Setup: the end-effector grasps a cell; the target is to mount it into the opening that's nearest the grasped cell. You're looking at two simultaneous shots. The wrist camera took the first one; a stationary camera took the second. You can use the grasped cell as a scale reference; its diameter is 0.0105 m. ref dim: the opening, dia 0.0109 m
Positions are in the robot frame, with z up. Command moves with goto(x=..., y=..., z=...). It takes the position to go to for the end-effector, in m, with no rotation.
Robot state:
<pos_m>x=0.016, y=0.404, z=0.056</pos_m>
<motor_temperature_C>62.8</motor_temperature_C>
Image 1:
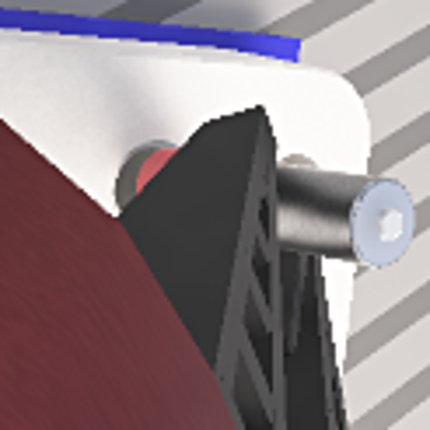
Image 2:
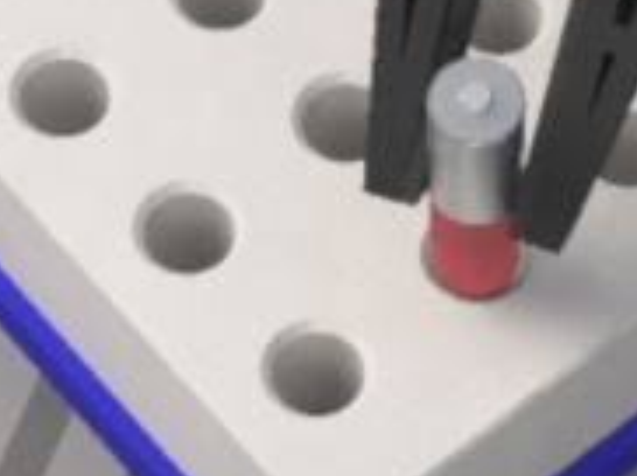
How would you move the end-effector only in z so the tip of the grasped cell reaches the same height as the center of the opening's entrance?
goto(x=0.016, y=0.404, z=0.054)
